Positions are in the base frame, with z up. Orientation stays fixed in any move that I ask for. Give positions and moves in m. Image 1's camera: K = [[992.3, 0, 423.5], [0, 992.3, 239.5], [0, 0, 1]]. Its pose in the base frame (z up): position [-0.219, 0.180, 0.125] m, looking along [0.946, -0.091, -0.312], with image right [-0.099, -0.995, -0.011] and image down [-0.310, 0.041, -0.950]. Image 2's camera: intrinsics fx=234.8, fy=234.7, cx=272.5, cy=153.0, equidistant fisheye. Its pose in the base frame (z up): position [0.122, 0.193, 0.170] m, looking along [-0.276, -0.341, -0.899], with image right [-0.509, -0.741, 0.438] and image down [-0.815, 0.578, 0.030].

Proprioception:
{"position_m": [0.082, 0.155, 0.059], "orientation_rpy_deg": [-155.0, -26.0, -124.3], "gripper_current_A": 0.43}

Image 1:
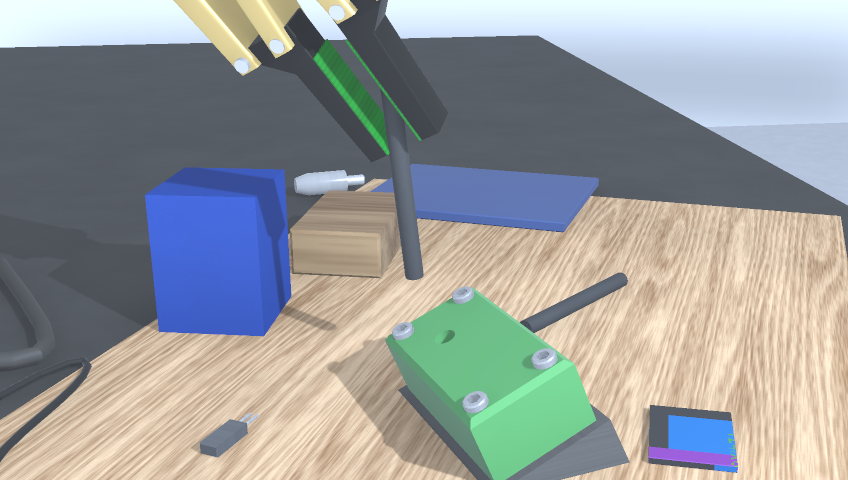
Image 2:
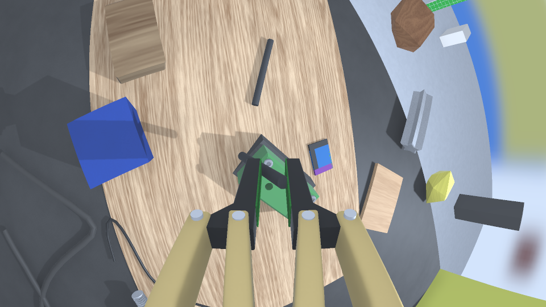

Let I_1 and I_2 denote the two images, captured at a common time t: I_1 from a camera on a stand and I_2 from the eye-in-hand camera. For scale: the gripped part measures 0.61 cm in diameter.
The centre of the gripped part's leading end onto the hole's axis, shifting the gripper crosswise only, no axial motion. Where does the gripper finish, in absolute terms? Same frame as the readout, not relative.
[0.047, 0.151, 0.056]
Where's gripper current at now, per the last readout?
0.43 A
